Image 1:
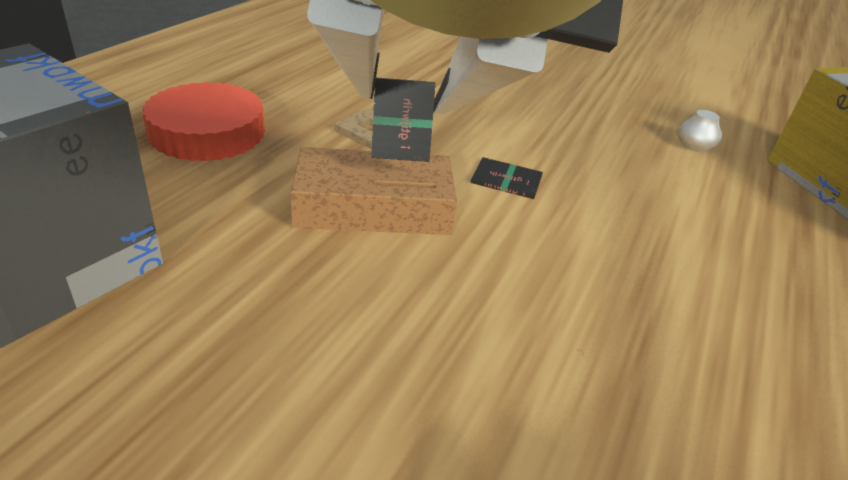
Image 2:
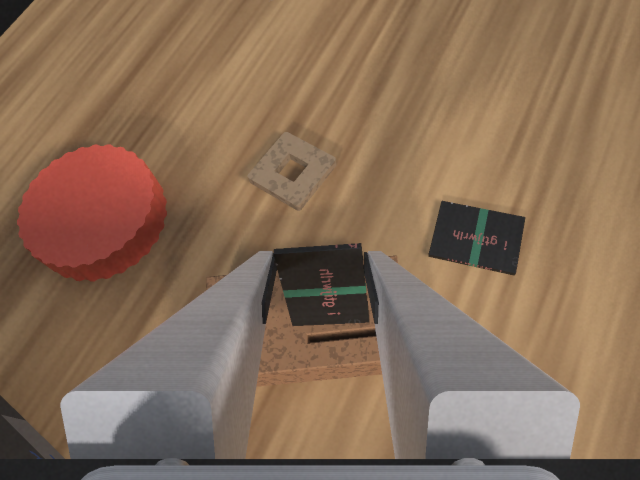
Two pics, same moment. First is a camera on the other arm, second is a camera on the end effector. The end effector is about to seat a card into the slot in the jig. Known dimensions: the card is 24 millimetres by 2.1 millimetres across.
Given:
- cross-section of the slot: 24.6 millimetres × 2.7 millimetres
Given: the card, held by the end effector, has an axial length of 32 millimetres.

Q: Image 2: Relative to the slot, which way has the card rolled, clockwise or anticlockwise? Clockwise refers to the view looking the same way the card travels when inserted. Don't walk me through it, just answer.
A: Clockwise
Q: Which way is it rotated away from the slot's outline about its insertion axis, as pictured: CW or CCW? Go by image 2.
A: CW
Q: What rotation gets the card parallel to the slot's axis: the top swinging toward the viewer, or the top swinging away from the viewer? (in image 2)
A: Toward
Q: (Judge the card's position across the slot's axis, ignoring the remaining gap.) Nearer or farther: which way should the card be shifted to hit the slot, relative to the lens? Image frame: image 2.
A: Nearer
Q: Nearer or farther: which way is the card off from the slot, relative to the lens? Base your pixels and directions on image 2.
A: Farther
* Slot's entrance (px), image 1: [406, 184]
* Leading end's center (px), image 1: [400, 159]
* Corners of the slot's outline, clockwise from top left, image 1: [377, 181], [434, 184], [435, 187], [377, 184]
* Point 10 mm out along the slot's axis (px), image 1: [408, 164]
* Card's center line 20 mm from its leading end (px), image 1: [403, 110]
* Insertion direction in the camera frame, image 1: [-0.10, 0.78, 0.61]
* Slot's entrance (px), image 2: [344, 334]
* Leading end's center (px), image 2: [330, 322]
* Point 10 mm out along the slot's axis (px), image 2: [342, 325]
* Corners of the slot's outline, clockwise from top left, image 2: [307, 334], [381, 326], [382, 334], [307, 342]
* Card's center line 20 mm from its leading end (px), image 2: [322, 278]
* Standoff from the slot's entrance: 11.2 mm
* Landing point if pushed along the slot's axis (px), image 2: [334, 332]
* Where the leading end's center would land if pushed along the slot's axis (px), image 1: [398, 182]
